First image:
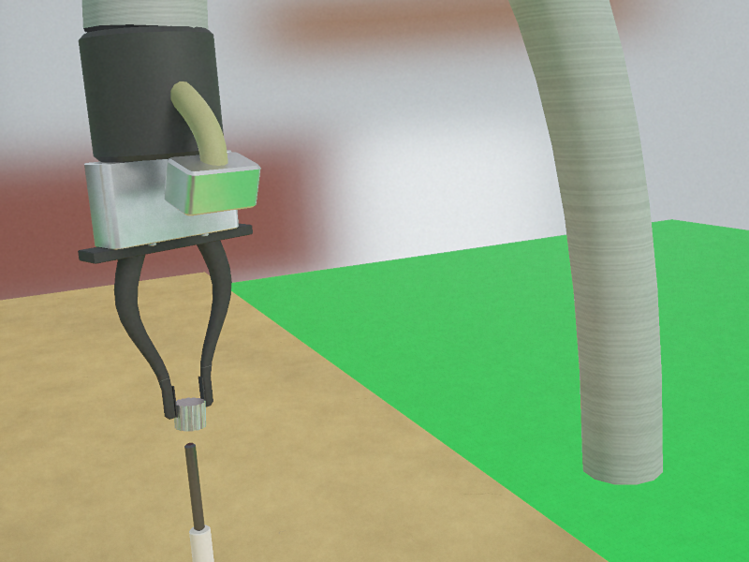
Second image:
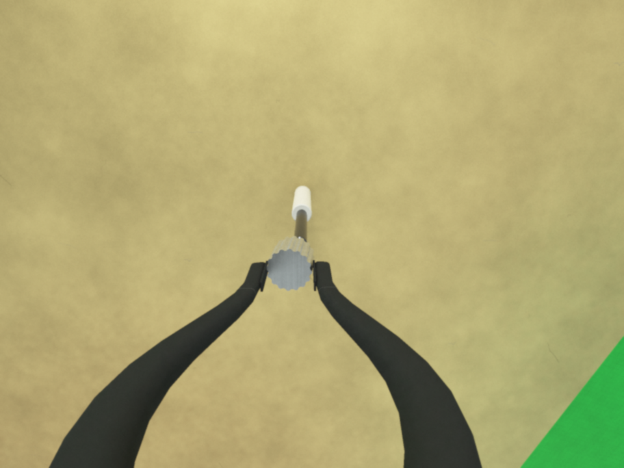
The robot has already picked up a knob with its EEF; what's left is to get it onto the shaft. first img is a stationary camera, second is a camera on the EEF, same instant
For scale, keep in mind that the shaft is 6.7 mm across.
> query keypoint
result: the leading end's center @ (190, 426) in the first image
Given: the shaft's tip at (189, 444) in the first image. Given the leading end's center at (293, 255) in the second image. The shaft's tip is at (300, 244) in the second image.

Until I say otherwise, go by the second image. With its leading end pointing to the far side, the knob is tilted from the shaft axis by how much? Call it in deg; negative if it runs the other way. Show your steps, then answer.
If it were straight, the knob would be seen about 22° from end-on
It's seen about 24° from end-on
Its rear end leans 24 - 22 = 2° to the far side, so its leading end points to the near side
So: -2

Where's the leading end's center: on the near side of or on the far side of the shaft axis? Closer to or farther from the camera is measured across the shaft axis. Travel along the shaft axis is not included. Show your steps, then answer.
The second image: leading end at (293, 255), shaft at (300, 244)
The first image: leading end at (190, 426), shaft at (189, 444)
Let g be the gap along the axis, d the offset away from the second image's camera, and s the offset to the right in the second image
s ≈ -2.6 mm
In the second image it looks 5.1 mm out along the axis: 0.35 g + 0.94 d + 0.02 s = 5.1
In the first image it looks 10.1 mm out along the axis: 0.93 g + 0.33 d - 0.15 s = 10.1
Solving: g = 9.8 mm, d = 1.8 mm
So: Far side

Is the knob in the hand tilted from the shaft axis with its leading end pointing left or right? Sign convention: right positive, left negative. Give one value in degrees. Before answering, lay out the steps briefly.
Leading end at (293, 255)
10 mm back along its center line: (290, 264)
If it were straight, that would be at (292, 264)
The difference has a component of 2.1 px left
At about 2.4 px/mm, that's 2.1 / 2.4 = 0.9 mm
Its rear end leans asin(0.9 / 10) = 5° that way, so its leading end points right
So: 5
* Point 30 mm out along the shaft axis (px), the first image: (184, 396)
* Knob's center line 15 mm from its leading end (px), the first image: (189, 402)
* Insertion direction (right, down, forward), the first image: [0.06, 0.98, 0.21]
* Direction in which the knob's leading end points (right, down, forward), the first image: [0.00, 0.99, 0.14]
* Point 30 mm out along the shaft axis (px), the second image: (298, 271)
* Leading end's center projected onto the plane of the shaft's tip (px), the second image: (294, 247)
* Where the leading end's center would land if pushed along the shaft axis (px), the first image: (192, 441)
